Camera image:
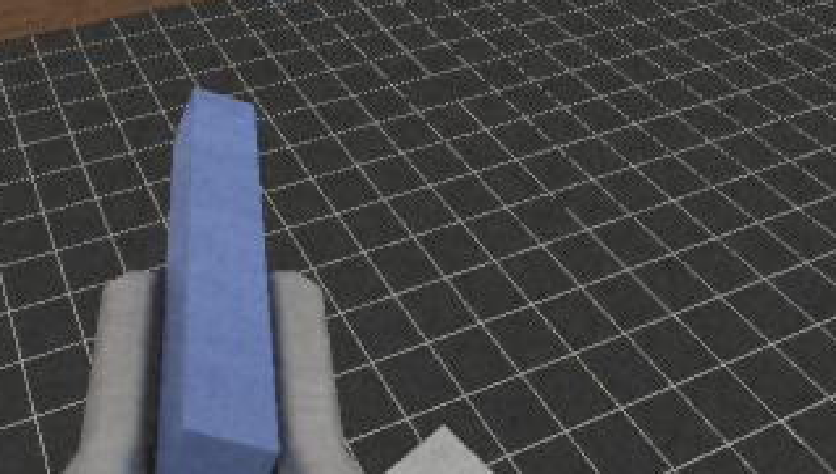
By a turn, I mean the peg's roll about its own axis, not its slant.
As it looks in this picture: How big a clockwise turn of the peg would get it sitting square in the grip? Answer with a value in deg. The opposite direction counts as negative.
-18.9
